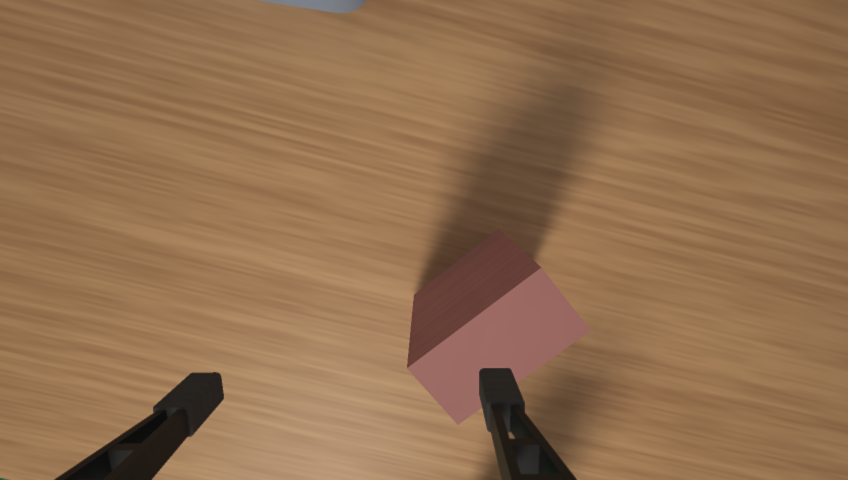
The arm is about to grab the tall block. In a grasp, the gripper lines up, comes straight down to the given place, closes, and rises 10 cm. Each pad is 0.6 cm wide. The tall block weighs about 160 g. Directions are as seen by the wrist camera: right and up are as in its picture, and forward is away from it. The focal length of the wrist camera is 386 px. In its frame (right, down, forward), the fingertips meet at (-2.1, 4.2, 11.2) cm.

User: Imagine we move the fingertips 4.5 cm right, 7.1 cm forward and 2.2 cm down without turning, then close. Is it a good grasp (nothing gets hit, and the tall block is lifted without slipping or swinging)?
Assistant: No.

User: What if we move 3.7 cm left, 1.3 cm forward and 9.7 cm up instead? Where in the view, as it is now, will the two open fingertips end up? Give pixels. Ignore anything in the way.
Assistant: (127, 71) and (356, 66)

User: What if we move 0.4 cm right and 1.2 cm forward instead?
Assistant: (254, 371) and (484, 368)
